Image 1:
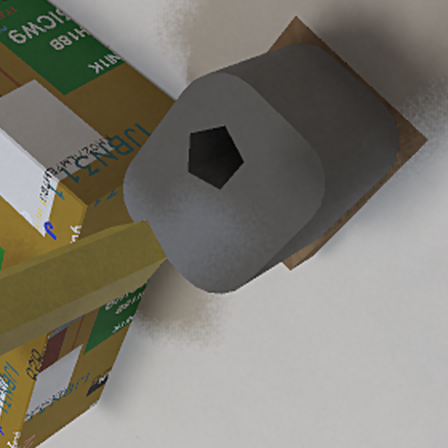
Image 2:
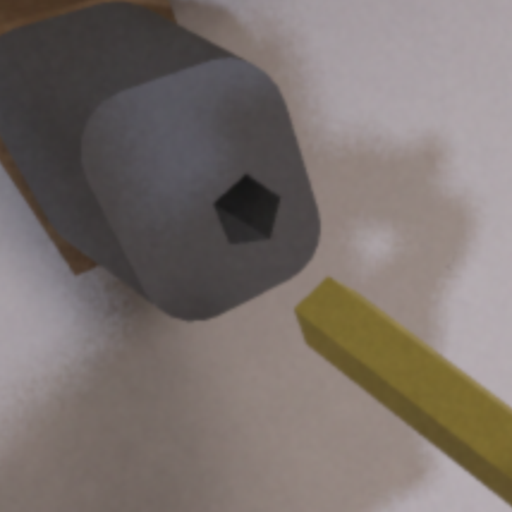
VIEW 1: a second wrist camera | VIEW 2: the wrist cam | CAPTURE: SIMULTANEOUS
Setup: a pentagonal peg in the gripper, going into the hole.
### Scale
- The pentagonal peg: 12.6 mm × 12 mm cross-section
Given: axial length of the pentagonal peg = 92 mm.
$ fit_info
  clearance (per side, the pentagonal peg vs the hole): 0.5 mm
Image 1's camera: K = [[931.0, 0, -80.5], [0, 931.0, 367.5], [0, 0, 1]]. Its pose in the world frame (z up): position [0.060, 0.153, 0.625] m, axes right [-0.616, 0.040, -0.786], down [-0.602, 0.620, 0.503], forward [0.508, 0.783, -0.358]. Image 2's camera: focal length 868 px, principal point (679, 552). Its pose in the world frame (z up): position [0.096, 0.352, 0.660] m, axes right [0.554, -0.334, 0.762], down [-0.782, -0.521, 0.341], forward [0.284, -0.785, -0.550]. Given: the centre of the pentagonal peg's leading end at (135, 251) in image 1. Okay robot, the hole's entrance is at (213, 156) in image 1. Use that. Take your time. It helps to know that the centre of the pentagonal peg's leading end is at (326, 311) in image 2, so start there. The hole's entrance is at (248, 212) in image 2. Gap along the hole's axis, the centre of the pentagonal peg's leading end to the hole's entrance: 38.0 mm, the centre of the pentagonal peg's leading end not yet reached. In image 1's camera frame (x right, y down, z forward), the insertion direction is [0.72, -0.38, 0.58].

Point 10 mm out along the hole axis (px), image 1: (186, 168)
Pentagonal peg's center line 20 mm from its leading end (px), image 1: (74, 278)
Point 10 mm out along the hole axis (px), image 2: (280, 232)
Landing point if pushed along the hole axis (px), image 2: (196, 225)
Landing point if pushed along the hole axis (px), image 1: (241, 196)

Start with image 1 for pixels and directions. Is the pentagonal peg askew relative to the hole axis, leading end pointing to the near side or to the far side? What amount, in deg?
6 degrees to the far side

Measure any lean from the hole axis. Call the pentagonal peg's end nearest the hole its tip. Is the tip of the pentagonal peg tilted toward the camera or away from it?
away

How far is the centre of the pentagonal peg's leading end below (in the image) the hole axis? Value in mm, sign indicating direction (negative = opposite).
10

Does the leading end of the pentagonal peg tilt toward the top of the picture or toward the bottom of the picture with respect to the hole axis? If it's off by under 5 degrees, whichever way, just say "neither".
neither

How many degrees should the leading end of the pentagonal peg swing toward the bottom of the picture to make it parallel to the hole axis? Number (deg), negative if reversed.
-2

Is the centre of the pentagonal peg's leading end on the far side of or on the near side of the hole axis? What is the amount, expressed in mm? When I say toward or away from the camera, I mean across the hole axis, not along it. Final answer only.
2 mm to the near side

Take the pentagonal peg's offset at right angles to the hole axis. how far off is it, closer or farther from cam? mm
closer, 2 mm

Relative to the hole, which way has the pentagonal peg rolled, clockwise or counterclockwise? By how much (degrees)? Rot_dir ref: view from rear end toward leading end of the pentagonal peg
2 degrees counterclockwise

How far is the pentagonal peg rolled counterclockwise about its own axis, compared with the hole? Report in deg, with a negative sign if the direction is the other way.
2

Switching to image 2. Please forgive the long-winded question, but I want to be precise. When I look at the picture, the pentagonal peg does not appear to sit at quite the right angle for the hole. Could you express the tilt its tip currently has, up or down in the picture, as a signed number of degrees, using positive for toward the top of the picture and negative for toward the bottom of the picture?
+4°

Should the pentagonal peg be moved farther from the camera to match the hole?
Yes

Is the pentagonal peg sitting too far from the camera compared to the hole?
No
